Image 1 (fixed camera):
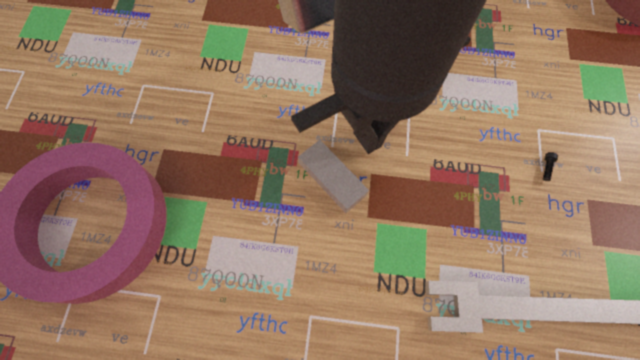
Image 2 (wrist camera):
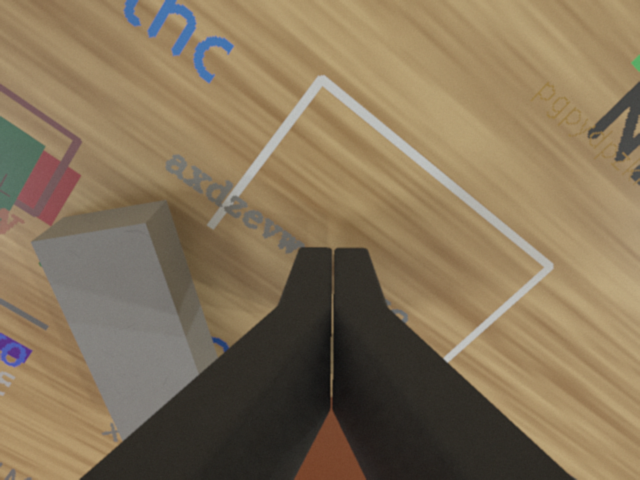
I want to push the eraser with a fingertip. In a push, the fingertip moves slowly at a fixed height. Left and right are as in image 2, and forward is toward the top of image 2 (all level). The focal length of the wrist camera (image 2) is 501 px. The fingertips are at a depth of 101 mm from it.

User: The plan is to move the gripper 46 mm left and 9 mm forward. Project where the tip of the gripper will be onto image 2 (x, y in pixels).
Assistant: [99, 252]

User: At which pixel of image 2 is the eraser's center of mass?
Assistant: [147, 338]

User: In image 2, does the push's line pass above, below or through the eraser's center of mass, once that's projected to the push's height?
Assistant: Above it

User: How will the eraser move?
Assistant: It slides, and turns counterclockwise by about 35° (seen from above).
